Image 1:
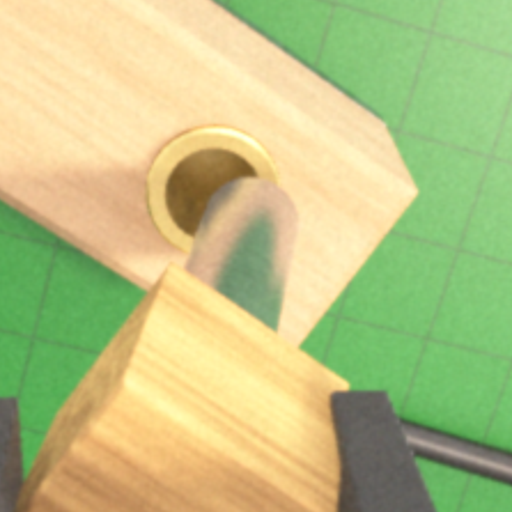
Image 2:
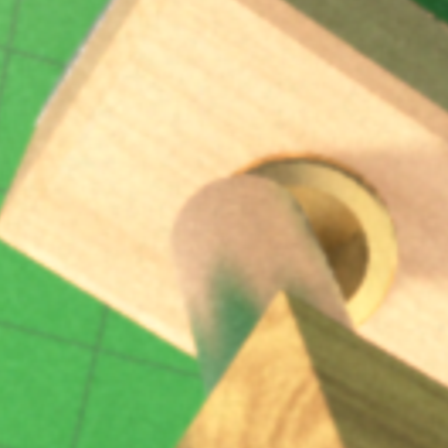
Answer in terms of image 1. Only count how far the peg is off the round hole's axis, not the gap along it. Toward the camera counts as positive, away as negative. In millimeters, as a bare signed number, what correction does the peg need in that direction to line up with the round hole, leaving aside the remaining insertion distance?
3.2
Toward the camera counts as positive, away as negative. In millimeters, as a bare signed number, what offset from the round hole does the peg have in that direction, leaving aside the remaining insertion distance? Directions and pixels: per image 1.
-3.2
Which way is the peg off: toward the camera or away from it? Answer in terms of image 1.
Away from the camera, 3.2 mm.
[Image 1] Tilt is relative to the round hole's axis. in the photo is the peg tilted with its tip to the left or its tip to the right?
right
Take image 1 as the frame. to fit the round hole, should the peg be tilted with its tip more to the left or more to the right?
left
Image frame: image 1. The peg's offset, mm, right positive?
4.7 mm
